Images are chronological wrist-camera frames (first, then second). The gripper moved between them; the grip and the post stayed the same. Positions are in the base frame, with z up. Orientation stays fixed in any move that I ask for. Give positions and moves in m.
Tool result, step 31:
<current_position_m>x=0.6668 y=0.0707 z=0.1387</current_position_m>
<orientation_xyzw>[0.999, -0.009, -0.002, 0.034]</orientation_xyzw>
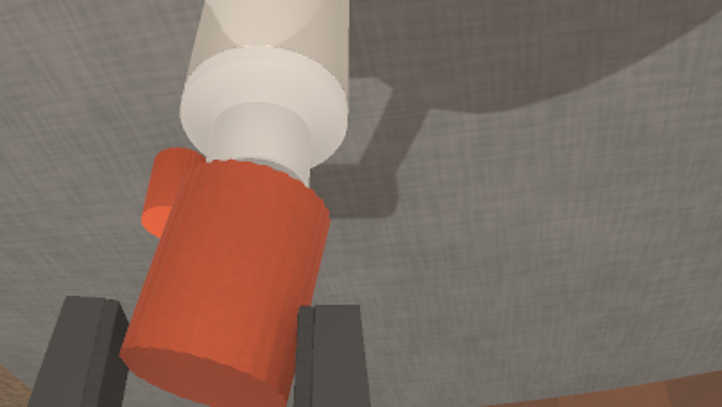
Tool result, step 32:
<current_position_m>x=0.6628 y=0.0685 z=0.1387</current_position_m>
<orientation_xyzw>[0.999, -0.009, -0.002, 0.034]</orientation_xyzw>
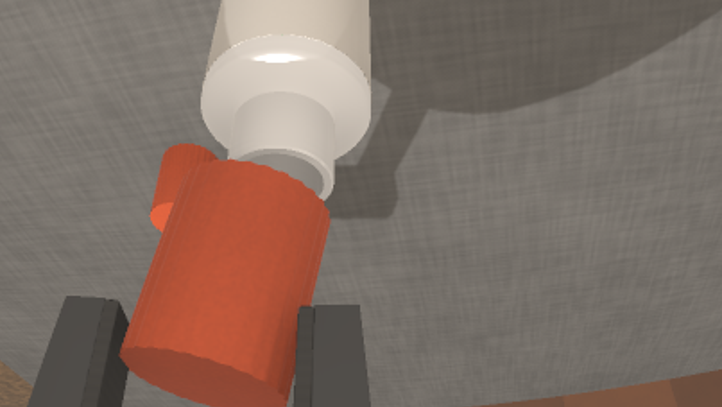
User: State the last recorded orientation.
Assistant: [0.999, -0.009, -0.002, 0.034]
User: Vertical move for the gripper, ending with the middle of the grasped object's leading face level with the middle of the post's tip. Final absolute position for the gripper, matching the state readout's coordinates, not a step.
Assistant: x=0.6628 y=0.0685 z=0.1340
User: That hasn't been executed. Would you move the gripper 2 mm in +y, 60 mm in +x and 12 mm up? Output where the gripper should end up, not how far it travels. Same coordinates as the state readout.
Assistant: x=0.7228 y=0.0705 z=0.1507
